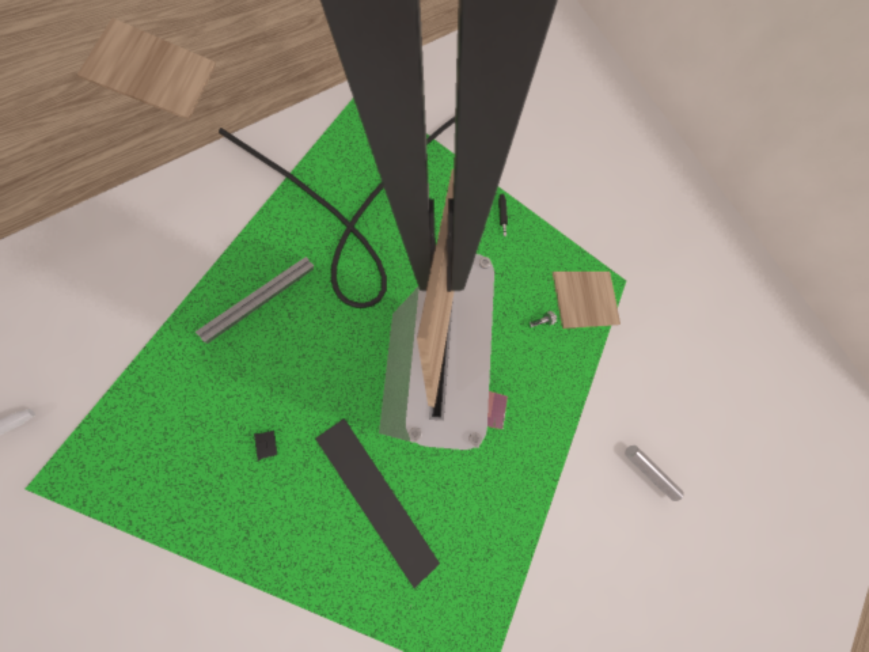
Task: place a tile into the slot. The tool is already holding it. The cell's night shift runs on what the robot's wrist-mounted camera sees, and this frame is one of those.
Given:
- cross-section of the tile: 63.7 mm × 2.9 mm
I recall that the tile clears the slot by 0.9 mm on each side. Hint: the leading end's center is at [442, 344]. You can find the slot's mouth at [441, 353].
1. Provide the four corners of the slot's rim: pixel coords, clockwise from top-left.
[441, 293], [450, 294], [441, 417], [431, 416]
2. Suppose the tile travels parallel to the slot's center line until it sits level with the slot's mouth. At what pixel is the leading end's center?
[442, 347]
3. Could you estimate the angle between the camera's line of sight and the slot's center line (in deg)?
10.8
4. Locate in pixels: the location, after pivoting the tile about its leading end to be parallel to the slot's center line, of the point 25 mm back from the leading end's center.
[441, 332]
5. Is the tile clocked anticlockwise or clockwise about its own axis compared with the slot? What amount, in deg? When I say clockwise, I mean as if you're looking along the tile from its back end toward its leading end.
4.8° clockwise
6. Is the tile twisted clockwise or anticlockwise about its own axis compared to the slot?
Clockwise
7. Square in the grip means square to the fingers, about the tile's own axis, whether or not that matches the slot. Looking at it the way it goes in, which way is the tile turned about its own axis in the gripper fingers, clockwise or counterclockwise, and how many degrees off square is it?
9.8° clockwise
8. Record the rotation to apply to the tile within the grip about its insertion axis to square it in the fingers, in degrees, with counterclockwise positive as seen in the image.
+9.8°
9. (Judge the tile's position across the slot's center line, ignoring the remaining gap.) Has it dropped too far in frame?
No
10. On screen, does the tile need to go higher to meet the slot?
No
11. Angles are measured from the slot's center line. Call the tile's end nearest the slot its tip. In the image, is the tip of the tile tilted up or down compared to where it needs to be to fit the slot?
down
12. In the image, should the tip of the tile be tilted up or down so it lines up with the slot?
up
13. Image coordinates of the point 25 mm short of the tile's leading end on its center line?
[441, 322]
